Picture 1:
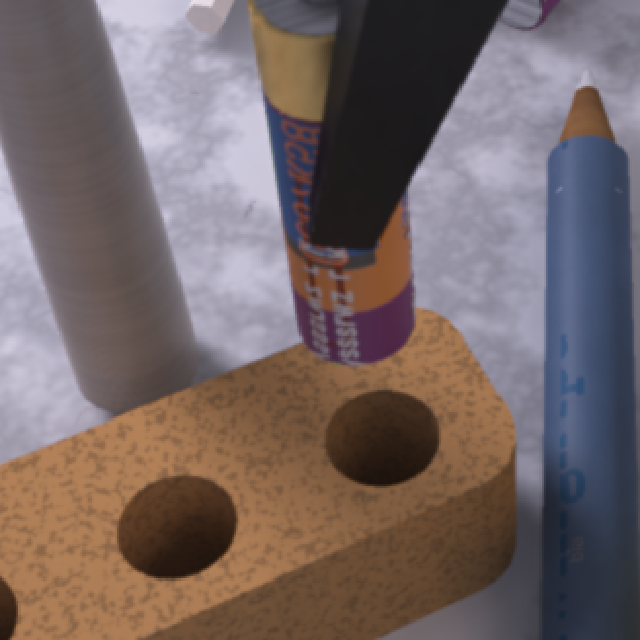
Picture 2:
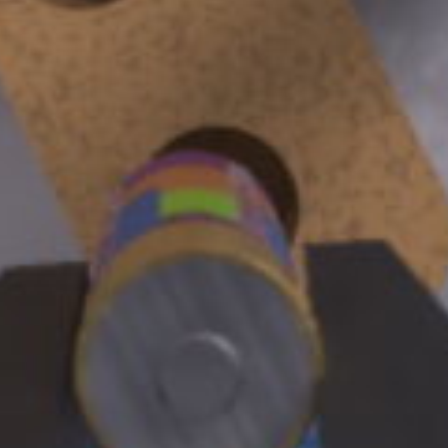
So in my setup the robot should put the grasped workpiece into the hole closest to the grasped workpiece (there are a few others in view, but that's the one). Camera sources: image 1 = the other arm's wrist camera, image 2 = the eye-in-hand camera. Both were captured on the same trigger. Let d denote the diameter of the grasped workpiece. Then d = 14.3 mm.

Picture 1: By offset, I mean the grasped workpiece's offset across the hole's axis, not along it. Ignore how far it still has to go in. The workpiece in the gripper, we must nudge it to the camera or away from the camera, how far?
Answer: Away from the camera, 1.2 mm.

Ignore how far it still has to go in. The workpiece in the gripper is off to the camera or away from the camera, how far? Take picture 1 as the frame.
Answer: To the camera, 1.2 mm.

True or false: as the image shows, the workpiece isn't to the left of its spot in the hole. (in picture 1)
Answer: False

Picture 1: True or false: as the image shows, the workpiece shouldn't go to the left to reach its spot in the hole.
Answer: True

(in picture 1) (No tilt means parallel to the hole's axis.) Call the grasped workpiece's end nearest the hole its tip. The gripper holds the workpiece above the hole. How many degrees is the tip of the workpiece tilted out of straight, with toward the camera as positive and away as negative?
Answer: +3°

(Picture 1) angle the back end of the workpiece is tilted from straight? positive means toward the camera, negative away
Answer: -3°

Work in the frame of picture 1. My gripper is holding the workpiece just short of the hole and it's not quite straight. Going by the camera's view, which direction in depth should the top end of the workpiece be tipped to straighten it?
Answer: Toward the camera
